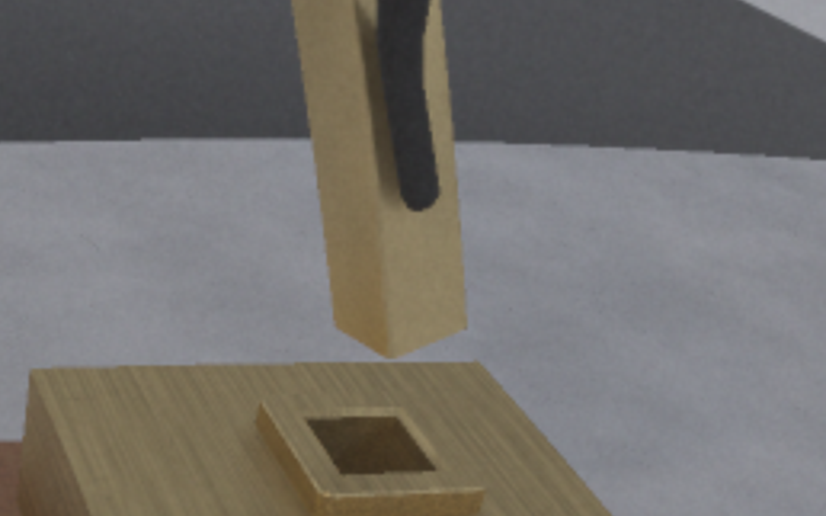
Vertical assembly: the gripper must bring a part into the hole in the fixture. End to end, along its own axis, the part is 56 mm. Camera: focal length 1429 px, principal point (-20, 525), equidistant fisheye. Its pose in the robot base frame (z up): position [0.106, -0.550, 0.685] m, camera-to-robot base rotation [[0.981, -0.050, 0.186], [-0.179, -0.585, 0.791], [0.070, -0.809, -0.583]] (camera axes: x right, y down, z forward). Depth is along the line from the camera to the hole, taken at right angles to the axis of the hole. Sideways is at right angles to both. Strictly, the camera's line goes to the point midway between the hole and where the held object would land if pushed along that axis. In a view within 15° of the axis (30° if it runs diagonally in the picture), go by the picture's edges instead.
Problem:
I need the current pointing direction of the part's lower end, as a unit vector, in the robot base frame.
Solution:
[0.28, -0.08, -0.96]
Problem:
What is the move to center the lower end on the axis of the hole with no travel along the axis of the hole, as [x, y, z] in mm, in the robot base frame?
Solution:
[0.0, 0.1, 0.0]
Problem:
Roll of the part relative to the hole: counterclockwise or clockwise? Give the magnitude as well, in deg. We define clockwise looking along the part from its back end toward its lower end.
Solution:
12° counterclockwise
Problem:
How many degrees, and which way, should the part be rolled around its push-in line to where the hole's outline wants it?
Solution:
12° clockwise.
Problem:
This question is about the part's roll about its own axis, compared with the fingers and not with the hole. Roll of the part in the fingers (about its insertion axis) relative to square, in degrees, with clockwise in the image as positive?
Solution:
-13°
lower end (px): (400, 325)
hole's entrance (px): (372, 439)
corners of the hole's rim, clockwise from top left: (305, 412), (397, 410), (441, 466), (344, 470)
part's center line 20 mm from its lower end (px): (388, 202)
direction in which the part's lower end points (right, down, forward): [0.22, 0.81, 0.55]
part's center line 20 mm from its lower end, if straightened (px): (428, 203)
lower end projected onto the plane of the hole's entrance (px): (372, 439)
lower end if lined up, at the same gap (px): (400, 325)
